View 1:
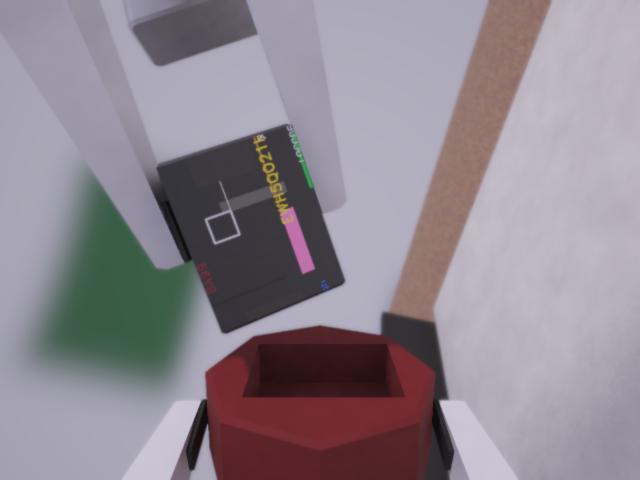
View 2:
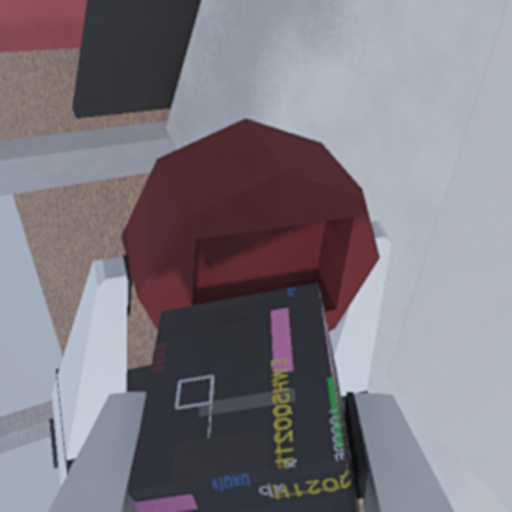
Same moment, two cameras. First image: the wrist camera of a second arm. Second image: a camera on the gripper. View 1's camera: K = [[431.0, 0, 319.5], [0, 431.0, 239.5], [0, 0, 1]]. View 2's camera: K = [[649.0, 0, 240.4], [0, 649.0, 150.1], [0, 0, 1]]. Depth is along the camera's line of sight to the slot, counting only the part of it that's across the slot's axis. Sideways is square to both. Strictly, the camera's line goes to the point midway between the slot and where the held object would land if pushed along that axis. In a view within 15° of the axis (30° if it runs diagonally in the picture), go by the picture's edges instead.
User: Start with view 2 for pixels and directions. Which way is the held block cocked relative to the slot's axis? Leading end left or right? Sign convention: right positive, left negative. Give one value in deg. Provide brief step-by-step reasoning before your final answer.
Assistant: Leading end at (250,336)
30 mm back along its center line: (251,449)
If it were straight, that would be at (302,450)
The difference has a component of 44.6 px left
At about 5.37 px/mm, that's 44.6 / 5.37 = 8.3 mm
Its tail end leans asin(8.3 / 30) = 16° that way, so its leading end points right
Final answer: 16

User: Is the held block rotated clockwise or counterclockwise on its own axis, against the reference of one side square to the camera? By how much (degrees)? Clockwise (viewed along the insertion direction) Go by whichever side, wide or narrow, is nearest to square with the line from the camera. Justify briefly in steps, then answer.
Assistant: Across its leading end, its midline runs from (180,348) to (323,324)
Square to the camera, that would run from (178,336) to (324,336)
So it's rolled about 13° counterclockwise
Final answer: 13° counterclockwise

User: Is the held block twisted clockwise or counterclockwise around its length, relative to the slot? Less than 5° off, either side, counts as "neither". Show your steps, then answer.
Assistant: Across its leading end, its midline runs from (180,348) to (323,324)
Matched to the slot, that would run from (177,332) to (323,341)
So it's rolled about 17° counterclockwise
Final answer: Counterclockwise

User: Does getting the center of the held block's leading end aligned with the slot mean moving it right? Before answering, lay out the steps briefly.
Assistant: Leading end at (250,336), slot at (271,277)
Gap along the axis ≈ 20.0 mm
Pushed straight in, it lands at (225,279)
Its miss has a component of 42.9 px left
Scale that way ≈ 3.91 px/mm
Offset = 42.9 / 3.91 = 11.0 mm
Final answer: Yes

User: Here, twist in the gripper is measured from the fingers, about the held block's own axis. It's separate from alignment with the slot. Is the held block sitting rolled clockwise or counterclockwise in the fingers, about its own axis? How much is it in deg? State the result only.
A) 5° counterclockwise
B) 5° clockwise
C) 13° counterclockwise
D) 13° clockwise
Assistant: C

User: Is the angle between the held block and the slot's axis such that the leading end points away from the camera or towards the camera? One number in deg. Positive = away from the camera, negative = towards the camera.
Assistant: 11

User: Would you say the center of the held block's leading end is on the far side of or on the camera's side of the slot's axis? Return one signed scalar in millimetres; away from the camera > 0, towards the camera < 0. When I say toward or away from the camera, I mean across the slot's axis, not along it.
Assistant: -6.9

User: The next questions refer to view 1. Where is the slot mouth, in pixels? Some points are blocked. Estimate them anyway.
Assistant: (323,367)

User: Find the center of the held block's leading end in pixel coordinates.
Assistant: (279,300)

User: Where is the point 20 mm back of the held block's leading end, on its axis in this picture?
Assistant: (255,236)

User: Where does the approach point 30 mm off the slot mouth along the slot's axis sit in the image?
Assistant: (323,269)

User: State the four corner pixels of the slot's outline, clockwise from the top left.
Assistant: (258,343), (386,343), (405,397), (241,397)

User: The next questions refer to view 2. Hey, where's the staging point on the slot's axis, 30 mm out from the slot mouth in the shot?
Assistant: (319,364)

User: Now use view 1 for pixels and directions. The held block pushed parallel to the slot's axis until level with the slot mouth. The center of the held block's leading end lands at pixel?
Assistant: (280,364)
